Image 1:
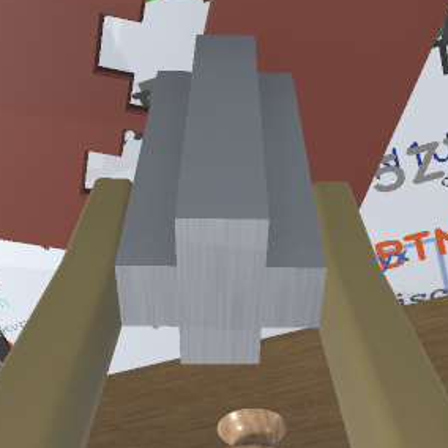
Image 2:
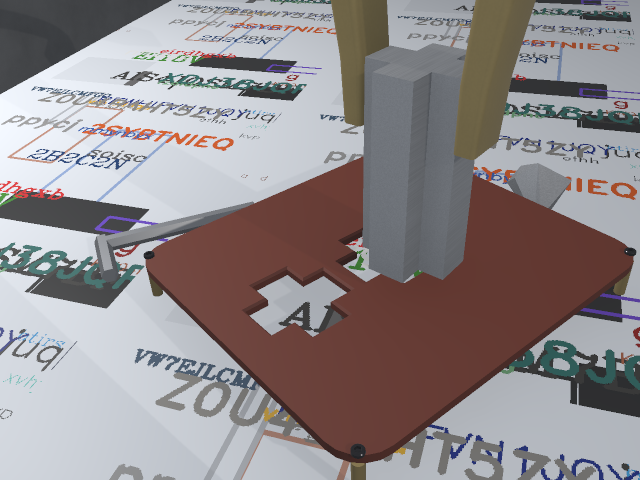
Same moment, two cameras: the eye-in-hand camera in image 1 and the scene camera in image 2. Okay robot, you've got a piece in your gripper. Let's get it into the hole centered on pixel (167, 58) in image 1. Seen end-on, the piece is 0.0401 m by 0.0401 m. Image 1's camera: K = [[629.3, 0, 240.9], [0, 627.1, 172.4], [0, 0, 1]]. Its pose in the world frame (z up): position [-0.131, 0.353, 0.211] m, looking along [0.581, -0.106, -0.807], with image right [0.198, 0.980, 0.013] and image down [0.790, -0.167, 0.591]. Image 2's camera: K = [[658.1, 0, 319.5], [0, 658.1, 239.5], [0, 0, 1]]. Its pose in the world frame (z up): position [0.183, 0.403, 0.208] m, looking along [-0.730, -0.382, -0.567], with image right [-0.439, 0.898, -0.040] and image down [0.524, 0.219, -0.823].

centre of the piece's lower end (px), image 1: x=224, y=96
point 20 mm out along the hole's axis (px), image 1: x=161, y=89
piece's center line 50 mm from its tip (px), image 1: x=222, y=194
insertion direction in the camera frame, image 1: [-0.01, -0.59, 0.81]
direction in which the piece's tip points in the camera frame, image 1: [-0.01, -0.57, 0.82]
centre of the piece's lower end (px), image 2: x=411, y=253
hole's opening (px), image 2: x=386, y=251
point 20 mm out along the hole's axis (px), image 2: x=386, y=215
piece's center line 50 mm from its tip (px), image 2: x=418, y=147
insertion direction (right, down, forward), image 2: [0.04, 0.82, 0.57]
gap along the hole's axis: 10.8 mm
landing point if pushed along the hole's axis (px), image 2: x=410, y=273
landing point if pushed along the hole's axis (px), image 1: x=224, y=80
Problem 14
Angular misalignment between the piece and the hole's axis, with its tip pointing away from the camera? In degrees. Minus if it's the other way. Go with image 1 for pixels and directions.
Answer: 1
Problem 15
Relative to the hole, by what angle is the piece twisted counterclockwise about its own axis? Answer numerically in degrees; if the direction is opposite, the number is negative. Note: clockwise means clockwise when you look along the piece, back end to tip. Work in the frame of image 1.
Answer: 12
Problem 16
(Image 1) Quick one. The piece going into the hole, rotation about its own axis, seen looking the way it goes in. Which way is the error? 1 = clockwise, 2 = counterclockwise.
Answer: 2
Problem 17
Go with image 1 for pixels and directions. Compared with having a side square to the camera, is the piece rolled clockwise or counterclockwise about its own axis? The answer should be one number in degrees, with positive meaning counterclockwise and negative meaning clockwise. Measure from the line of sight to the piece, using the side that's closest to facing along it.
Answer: 0
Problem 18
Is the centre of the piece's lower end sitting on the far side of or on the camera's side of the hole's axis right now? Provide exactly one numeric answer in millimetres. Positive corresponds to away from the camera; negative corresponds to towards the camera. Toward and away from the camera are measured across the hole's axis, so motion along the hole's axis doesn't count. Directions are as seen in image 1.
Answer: 5.4
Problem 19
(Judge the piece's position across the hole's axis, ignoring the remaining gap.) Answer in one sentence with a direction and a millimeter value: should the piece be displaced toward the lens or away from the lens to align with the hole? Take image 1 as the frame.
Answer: It should be displaced 5.4 mm toward the lens.
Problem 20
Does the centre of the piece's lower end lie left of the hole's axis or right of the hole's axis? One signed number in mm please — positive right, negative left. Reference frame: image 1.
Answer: 18.7
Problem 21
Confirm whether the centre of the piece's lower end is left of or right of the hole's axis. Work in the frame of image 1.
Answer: right
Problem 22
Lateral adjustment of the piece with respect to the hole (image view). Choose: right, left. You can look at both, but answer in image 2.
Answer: Left
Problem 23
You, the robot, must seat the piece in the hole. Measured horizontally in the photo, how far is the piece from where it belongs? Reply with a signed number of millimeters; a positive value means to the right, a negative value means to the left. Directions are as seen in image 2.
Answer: +11.4 mm
